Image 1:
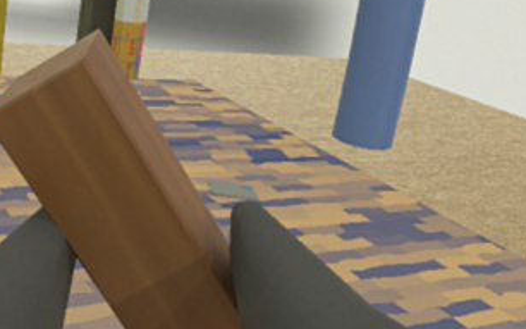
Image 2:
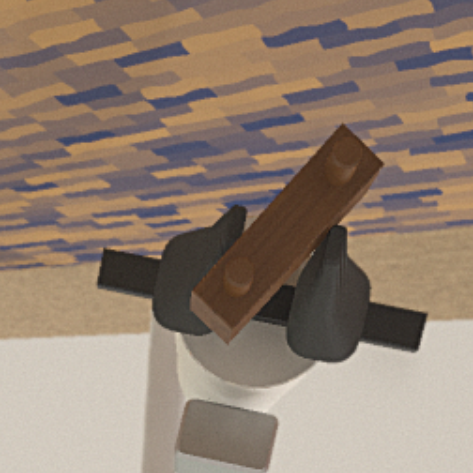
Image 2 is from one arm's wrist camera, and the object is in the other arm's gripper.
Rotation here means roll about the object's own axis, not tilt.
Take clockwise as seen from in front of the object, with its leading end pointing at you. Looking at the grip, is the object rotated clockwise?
yes
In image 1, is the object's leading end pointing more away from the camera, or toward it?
away
